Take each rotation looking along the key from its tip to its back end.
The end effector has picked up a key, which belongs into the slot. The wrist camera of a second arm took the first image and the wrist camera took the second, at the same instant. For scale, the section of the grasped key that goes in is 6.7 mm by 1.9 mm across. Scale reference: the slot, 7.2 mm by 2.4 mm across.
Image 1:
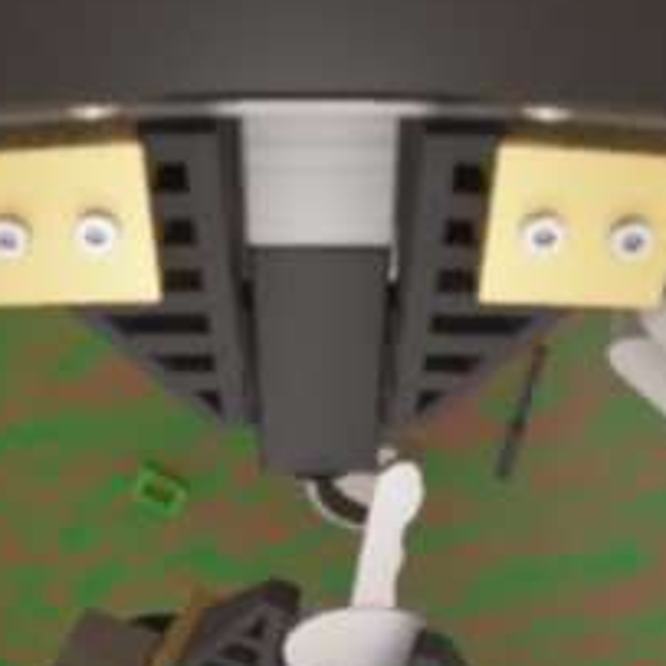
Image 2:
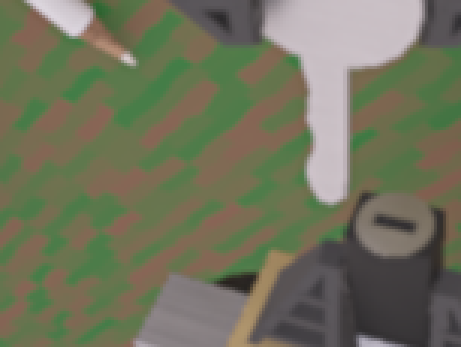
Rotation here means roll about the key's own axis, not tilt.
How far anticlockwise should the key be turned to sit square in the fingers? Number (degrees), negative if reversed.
-20

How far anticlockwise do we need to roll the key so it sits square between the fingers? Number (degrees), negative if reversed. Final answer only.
-20
